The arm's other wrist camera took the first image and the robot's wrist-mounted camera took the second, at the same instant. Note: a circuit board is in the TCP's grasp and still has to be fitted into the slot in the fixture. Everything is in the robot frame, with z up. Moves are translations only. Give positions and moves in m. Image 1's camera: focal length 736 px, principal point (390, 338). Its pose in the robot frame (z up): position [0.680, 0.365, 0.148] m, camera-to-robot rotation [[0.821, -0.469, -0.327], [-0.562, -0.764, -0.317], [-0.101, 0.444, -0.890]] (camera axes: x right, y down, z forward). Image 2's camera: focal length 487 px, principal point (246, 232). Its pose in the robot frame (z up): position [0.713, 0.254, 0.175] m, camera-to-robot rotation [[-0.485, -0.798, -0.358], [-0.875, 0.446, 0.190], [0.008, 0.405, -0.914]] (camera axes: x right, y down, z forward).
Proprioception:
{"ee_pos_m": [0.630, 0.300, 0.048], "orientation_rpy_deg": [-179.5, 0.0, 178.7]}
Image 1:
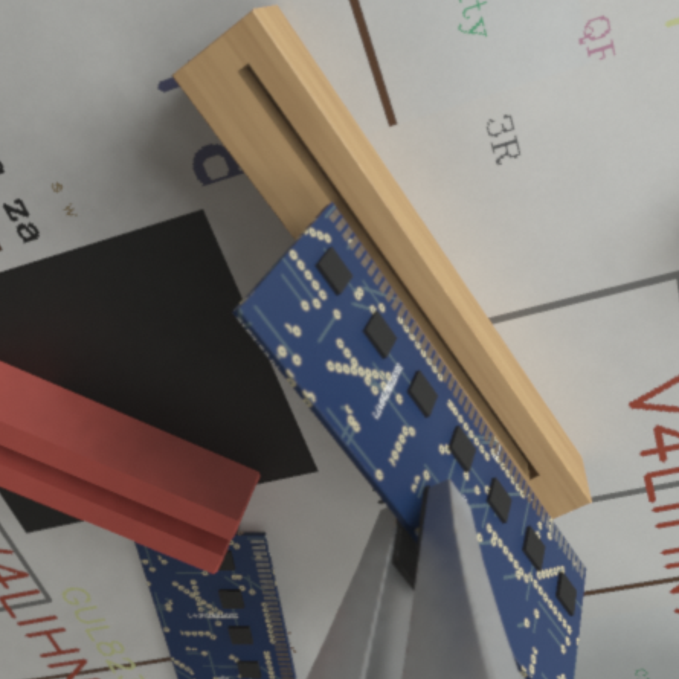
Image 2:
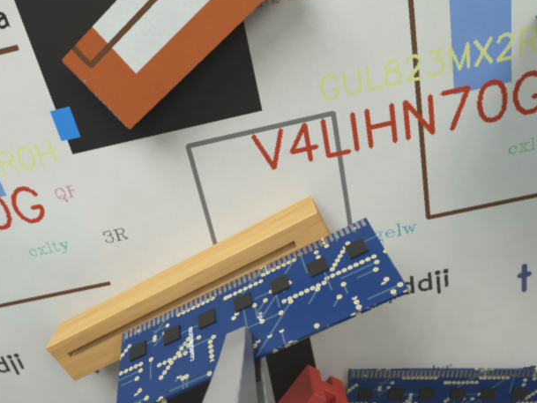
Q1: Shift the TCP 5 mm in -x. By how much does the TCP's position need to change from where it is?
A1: [-0.005, 0.000, 0.000]
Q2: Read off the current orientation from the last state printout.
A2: [-179.5, 0.0, 178.7]
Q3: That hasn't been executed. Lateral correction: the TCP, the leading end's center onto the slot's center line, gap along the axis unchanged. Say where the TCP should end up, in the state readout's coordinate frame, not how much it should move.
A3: [0.631, 0.326, 0.048]
